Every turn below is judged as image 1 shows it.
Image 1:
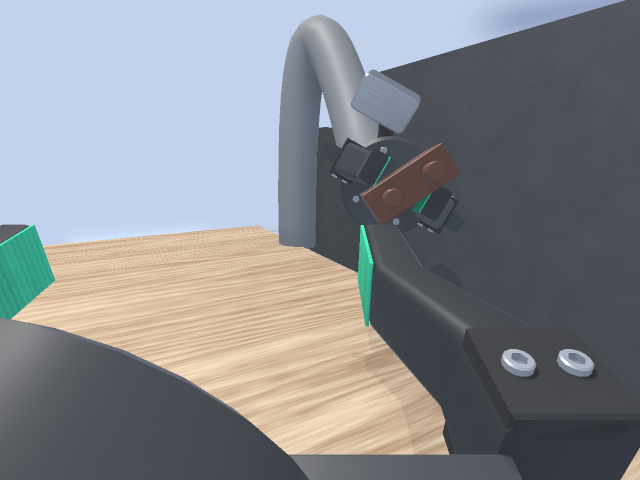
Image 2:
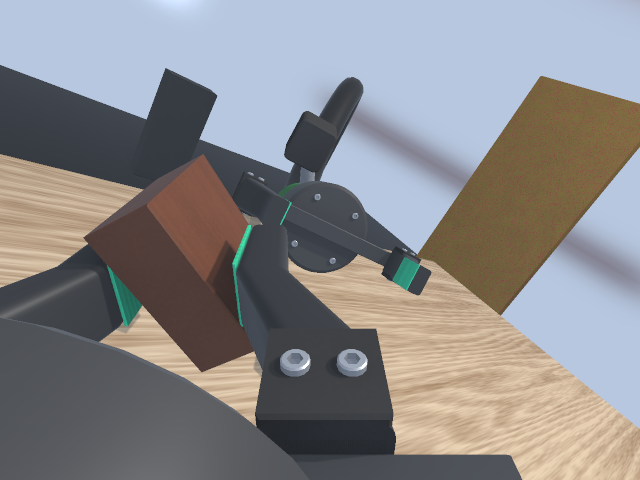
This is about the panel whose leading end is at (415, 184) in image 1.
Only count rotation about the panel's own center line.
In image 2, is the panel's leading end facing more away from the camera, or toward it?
Away

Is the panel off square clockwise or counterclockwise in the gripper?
Clockwise

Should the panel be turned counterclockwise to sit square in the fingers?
Yes
